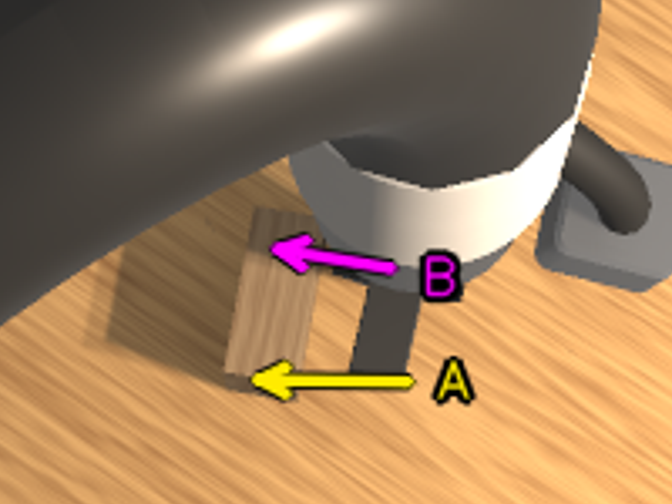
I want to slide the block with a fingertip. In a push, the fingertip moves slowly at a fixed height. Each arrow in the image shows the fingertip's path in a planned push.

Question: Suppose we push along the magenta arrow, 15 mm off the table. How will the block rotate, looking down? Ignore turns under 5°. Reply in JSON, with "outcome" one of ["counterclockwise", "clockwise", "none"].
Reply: {"outcome": "counterclockwise"}
